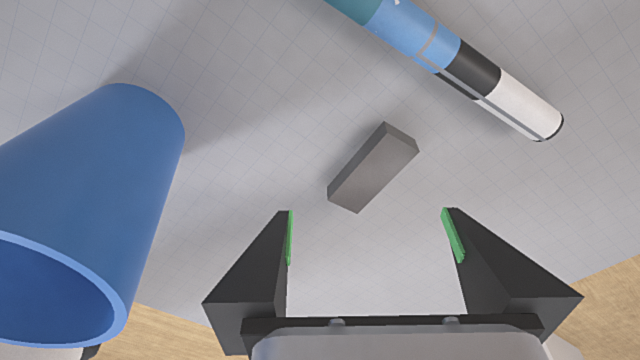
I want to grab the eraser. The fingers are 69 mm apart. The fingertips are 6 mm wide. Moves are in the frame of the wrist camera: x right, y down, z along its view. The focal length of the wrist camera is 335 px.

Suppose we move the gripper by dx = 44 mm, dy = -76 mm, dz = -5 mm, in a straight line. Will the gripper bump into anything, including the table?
Yes

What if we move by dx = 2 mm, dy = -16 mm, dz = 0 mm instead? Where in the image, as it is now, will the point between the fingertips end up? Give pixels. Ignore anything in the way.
(372, 178)

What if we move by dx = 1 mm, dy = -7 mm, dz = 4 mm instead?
(368, 198)

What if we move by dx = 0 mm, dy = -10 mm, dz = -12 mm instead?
(371, 191)

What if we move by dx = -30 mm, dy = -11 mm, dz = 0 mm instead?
(302, 189)

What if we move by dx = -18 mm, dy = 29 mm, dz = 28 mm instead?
(327, 261)
